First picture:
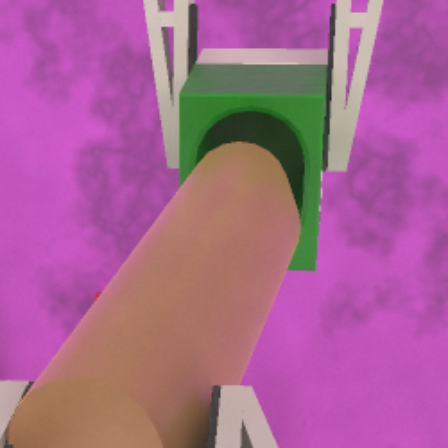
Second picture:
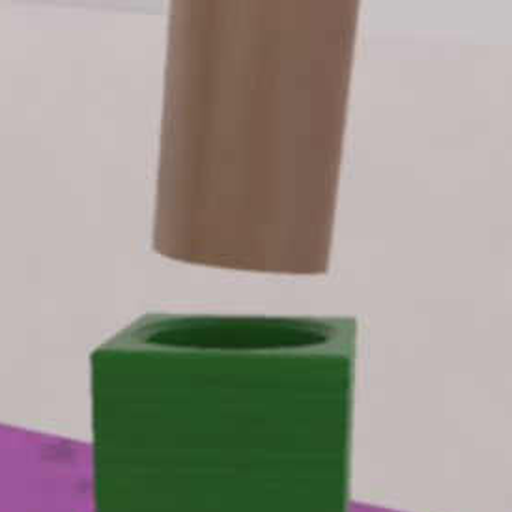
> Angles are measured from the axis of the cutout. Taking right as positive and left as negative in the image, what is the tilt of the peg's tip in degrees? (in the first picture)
5°

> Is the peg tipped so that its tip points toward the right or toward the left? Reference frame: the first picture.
Its tip points toward the right.

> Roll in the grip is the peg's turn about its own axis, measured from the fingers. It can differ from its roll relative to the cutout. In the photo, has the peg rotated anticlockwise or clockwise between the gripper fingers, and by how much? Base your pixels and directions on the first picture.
It has rotated 20° anticlockwise between the fingers.

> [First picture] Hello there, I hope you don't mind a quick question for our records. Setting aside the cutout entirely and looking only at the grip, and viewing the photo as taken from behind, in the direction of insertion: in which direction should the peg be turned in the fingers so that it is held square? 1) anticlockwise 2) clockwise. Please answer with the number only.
2

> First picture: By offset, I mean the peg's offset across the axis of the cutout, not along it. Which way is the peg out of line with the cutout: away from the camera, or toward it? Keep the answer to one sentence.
It is out of line away from the camera.

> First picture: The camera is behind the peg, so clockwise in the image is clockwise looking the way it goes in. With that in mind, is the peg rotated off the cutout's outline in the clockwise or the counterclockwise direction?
It's rotated off in the counterclockwise direction.
